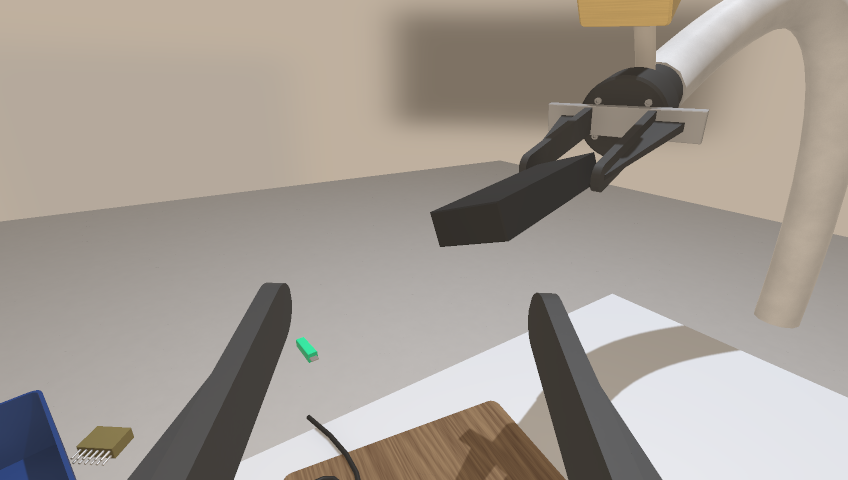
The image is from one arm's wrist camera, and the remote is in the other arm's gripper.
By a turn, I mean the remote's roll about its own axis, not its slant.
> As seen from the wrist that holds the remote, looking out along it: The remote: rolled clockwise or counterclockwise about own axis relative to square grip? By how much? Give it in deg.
19 degrees clockwise
